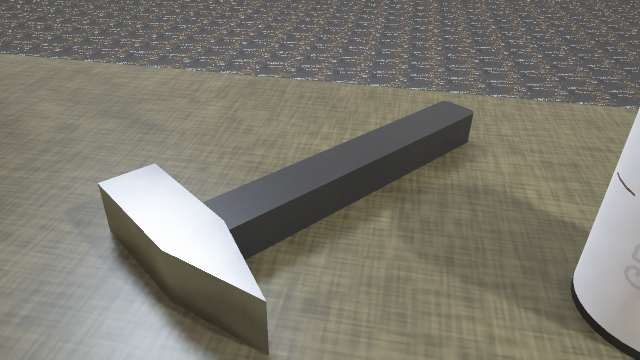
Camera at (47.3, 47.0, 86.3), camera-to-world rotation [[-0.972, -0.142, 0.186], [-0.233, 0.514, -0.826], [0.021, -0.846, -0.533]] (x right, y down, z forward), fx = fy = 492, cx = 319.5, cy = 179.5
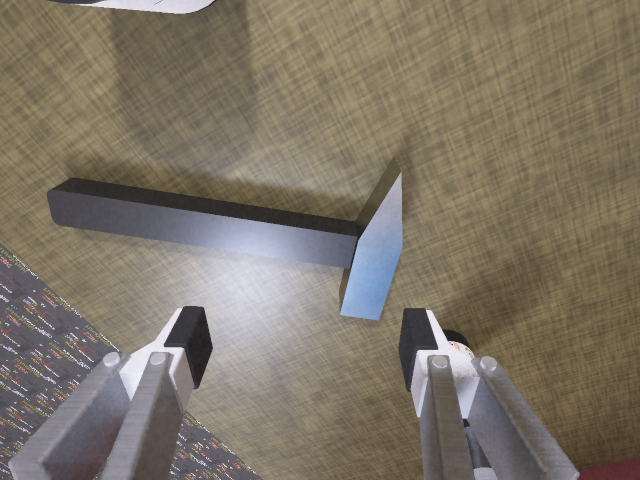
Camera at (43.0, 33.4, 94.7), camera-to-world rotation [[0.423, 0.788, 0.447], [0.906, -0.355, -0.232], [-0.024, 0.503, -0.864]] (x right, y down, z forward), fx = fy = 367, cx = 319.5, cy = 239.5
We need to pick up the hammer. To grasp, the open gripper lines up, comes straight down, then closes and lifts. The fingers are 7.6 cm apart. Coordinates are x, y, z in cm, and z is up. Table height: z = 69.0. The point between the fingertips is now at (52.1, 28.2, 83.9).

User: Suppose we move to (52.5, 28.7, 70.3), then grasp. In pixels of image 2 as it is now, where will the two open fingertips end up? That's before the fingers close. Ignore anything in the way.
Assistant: (272, 196) and (378, 196)

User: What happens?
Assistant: A finger hits the hammer on the way in.
